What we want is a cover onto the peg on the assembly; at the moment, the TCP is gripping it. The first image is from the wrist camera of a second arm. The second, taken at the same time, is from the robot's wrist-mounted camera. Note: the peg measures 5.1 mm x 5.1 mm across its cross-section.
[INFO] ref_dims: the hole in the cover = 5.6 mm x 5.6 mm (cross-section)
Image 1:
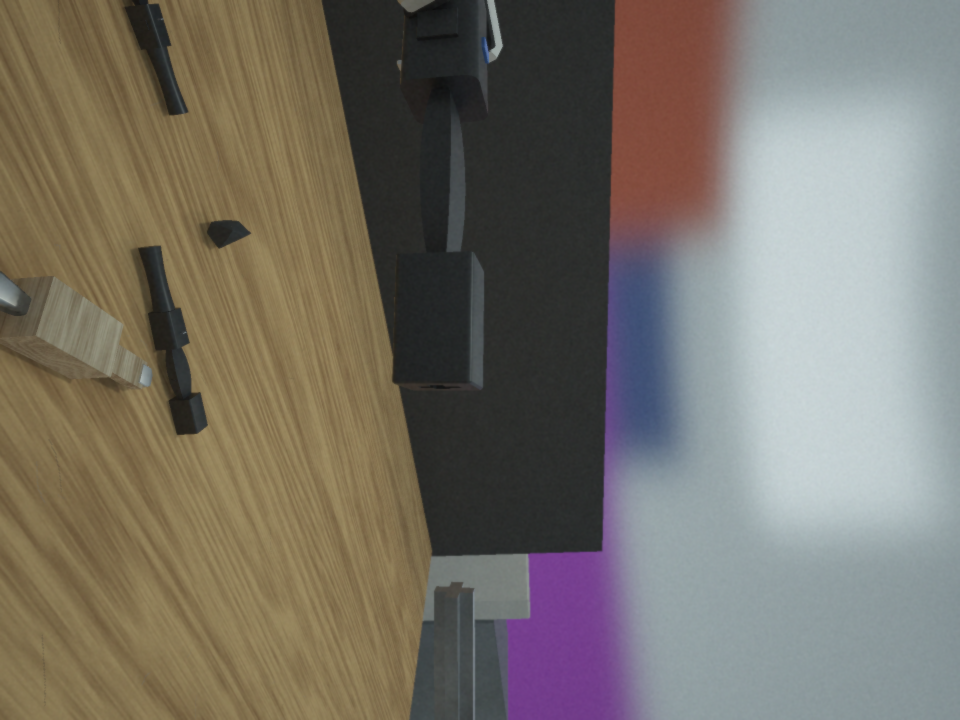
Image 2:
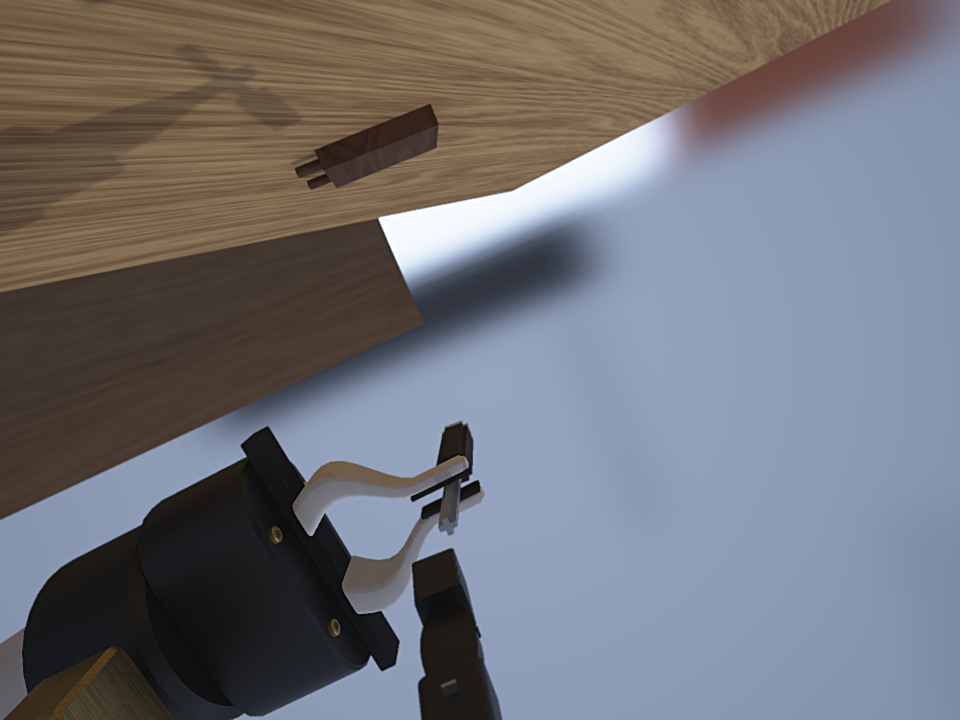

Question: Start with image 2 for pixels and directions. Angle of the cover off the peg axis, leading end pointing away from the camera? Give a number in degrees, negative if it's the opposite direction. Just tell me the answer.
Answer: 4.4
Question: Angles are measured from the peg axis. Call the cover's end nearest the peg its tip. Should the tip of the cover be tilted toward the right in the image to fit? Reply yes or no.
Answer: yes
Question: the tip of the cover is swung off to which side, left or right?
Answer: left
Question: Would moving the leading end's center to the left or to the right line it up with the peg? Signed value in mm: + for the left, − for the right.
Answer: -1
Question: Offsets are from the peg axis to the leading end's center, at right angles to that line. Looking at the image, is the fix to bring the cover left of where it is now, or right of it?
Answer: The fix is to bring it right.
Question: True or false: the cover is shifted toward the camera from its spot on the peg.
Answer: True
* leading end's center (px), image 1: [439, 387]
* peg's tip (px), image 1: [454, 589]
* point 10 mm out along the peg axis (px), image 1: [454, 513]
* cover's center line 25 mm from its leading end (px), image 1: [443, 205]
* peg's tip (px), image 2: [447, 526]
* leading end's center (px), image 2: [439, 574]
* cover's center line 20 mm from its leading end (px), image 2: [447, 623]
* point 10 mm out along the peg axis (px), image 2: [445, 545]
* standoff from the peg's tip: 27 mm
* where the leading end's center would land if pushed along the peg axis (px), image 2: [445, 520]
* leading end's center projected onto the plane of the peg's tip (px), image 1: [440, 588]
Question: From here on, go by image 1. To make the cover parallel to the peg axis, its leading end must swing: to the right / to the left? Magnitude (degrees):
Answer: 1.3° right
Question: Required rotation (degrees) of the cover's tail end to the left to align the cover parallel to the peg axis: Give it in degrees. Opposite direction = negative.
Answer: 1.3
